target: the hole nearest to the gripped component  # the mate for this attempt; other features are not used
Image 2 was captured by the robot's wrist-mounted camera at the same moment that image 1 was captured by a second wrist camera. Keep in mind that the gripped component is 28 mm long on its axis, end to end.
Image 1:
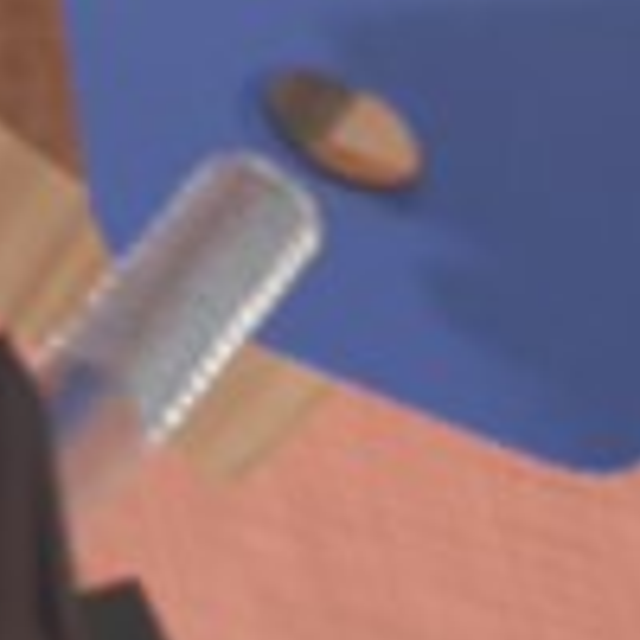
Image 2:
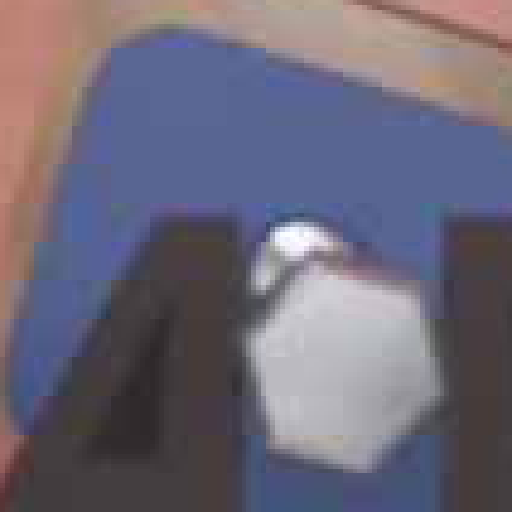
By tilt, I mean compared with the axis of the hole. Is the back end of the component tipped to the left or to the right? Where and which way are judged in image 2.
right
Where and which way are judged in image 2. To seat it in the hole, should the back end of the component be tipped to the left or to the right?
left
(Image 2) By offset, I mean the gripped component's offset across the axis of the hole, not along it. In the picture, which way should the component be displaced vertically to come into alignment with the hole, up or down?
Down
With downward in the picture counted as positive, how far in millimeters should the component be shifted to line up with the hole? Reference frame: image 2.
+1 mm
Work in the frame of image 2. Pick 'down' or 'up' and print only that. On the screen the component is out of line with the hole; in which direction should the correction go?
down
